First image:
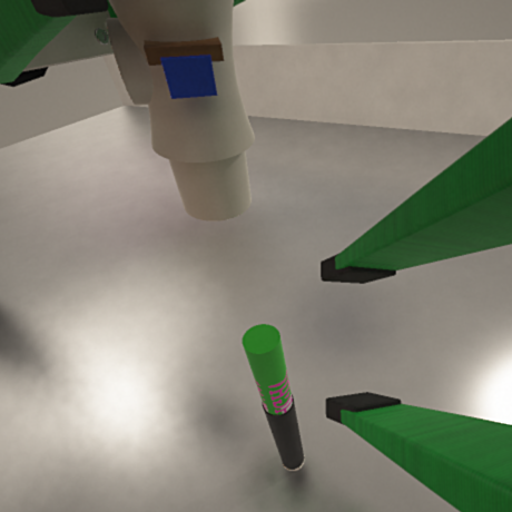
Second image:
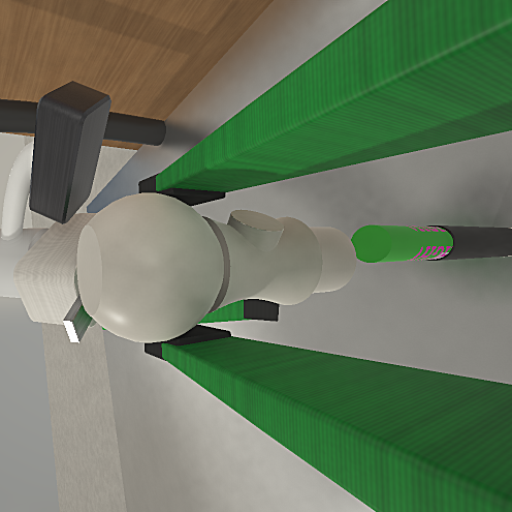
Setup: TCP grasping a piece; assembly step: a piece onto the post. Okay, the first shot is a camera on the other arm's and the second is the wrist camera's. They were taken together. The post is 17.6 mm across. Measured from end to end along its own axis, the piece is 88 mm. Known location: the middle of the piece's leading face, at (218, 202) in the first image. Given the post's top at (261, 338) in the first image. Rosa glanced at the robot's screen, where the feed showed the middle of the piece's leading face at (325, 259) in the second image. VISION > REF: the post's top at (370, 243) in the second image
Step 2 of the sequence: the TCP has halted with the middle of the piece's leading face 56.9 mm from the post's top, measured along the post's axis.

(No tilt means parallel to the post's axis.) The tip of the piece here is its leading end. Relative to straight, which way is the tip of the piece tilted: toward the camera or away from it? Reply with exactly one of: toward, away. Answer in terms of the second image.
toward
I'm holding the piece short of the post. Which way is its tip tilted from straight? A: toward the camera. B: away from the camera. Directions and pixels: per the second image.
A
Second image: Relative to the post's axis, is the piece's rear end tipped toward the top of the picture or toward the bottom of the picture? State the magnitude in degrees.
down, 0.4°
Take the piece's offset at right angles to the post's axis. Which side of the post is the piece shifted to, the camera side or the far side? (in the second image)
The camera side, 14.5 mm.
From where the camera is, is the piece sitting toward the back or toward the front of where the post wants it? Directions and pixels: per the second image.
front
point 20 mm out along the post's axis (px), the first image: (252, 306)
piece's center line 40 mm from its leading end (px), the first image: (183, 45)
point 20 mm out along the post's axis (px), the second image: (344, 244)
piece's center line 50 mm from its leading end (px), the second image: (206, 264)
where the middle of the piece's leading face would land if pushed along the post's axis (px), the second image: (407, 255)
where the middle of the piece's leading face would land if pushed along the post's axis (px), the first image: (250, 316)
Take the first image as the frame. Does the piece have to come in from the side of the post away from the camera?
Yes
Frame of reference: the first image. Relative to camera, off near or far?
Far
